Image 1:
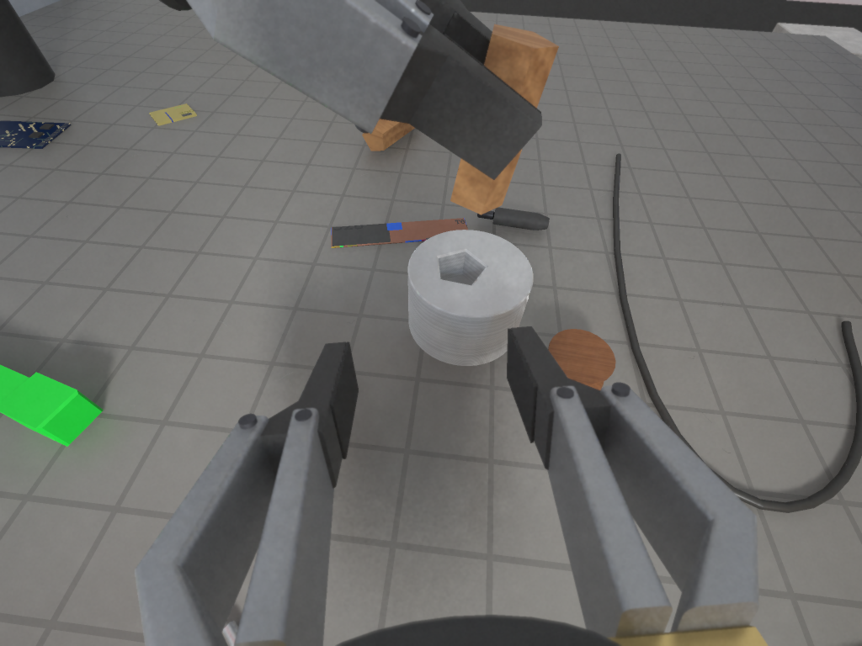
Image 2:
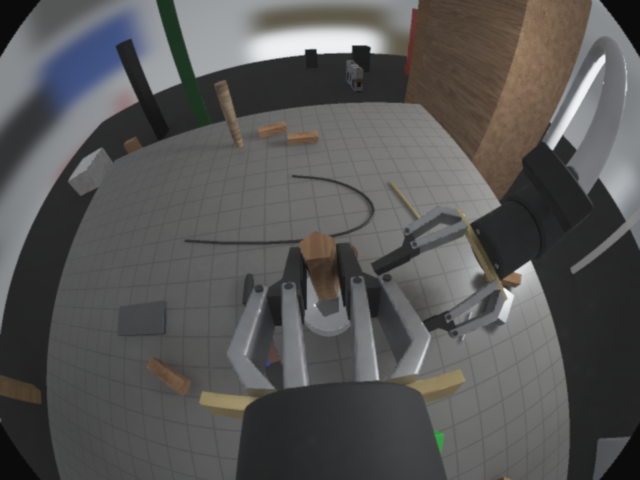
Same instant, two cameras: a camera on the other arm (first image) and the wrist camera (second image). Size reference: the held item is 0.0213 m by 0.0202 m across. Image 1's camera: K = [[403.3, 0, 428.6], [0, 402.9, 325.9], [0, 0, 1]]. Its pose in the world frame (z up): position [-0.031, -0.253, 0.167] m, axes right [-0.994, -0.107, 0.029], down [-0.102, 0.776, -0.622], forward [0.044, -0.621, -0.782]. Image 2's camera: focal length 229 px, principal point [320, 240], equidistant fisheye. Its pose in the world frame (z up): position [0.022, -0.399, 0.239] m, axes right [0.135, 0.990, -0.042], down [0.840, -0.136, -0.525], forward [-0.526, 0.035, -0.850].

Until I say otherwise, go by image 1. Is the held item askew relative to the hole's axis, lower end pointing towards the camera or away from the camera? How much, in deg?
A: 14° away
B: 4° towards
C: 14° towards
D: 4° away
B
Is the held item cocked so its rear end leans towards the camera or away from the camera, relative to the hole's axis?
away
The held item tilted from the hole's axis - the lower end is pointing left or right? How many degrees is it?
left, 8°
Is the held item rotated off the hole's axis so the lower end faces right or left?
left
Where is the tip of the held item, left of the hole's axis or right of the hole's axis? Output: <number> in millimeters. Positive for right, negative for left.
2
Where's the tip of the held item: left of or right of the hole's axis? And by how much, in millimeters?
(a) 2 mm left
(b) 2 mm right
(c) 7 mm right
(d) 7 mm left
b
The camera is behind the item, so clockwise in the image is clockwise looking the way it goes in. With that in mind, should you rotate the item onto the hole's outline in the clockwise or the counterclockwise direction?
Rotate it in the counterclockwise direction.
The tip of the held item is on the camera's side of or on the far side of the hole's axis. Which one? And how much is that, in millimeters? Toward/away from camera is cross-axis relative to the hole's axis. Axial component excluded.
0 mm
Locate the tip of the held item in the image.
[474, 198]
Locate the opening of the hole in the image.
[460, 266]
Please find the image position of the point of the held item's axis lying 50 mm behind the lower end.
[518, 51]
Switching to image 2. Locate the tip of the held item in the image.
[326, 288]
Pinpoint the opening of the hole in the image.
[328, 304]
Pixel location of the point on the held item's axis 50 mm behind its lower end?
[317, 249]
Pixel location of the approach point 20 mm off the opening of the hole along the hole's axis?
[328, 297]
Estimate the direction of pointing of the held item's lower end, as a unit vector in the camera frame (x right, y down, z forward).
[0.13, 0.63, 0.76]
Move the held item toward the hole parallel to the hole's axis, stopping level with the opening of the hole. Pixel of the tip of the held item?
[327, 302]
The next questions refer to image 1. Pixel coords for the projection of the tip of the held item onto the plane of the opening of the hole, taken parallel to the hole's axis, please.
[465, 266]
